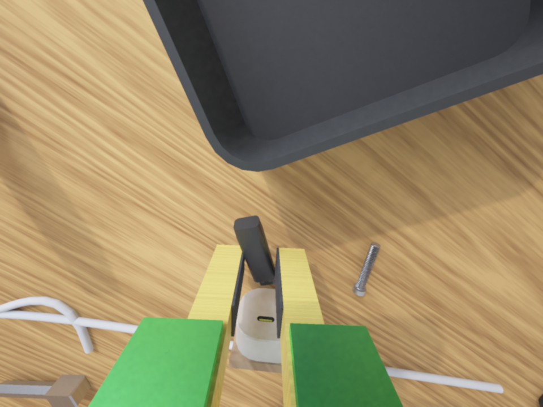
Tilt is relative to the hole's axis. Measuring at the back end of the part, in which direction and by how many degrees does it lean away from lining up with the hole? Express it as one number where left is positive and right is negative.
+14.2°

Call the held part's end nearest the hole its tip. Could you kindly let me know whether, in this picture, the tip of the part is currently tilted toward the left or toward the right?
The tip is tilted toward the right.

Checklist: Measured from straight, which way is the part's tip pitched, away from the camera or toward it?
The tip is pitched 15.1° away from the camera.

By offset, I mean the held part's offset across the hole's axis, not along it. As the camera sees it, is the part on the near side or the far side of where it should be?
the far side

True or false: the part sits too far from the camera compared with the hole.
True
